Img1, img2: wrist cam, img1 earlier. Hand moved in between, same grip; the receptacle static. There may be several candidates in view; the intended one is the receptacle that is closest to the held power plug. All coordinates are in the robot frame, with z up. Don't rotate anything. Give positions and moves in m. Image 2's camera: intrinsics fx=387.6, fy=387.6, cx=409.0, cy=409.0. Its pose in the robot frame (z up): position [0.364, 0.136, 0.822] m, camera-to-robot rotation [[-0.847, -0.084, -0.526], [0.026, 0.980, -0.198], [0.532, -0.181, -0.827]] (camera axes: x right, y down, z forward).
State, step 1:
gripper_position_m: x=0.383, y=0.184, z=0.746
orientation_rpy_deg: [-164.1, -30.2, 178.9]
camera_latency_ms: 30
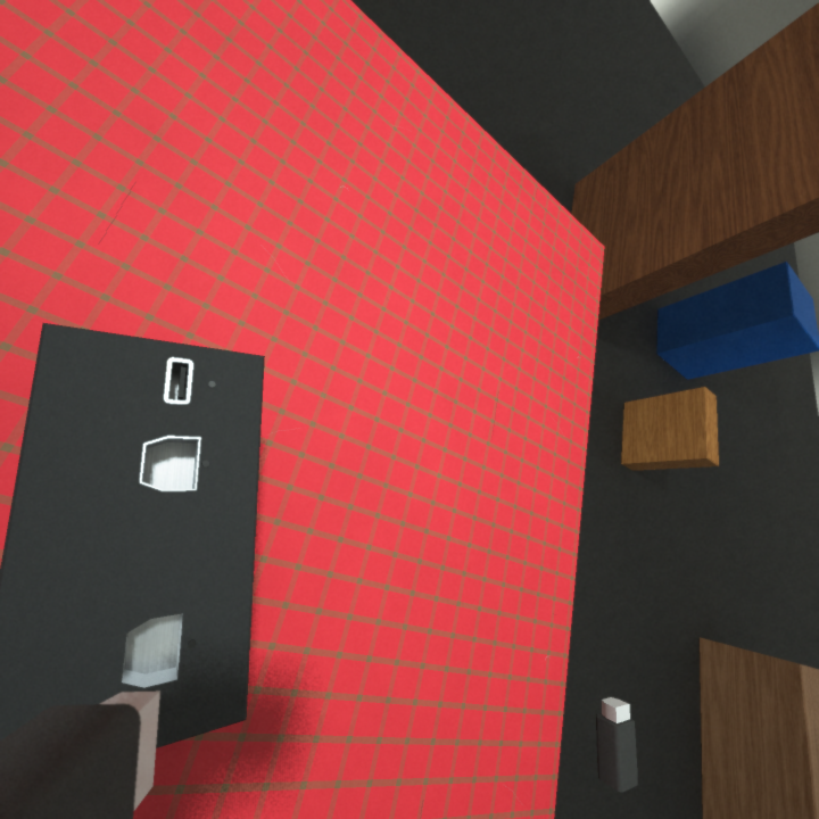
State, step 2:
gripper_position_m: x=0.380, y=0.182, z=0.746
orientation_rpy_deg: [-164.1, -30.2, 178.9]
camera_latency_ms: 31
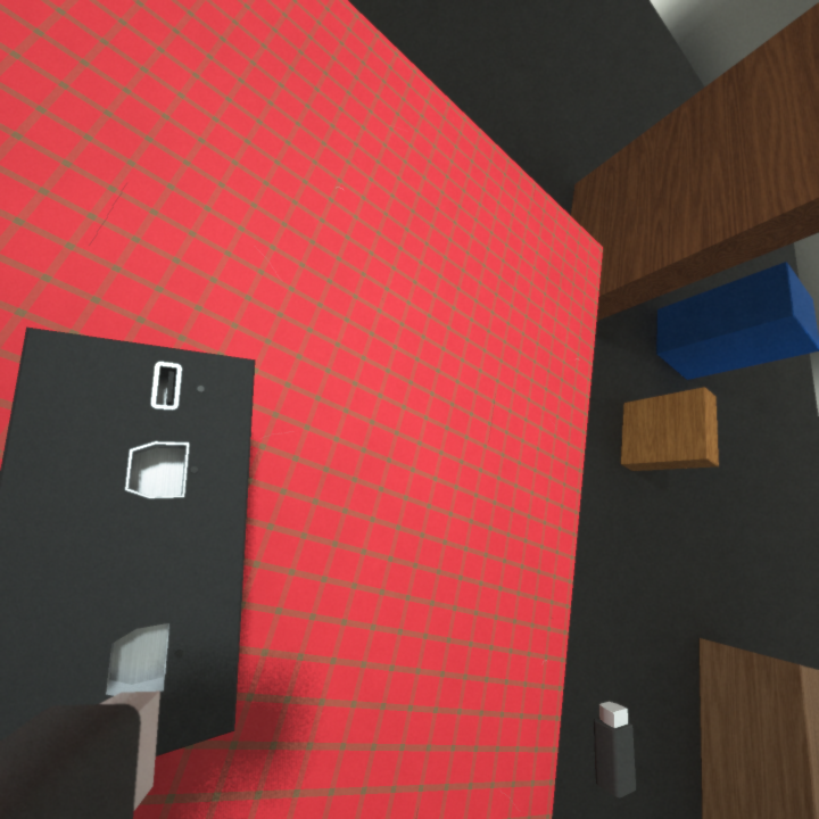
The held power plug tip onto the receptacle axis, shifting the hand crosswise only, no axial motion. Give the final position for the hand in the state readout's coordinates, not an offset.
x=0.379, y=0.180, z=0.746
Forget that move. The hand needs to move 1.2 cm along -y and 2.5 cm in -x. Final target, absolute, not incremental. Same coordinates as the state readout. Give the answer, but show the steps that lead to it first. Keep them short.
Now at x=0.380, y=0.182, z=0.746
Move by x=-0.025, y=-0.012, z=0.000
x: 0.380 - 0.025 = 0.355
y: 0.182 - 0.012 = 0.170
z: 0.746 + 0.000 = 0.746
Final answer: x=0.355, y=0.170, z=0.746
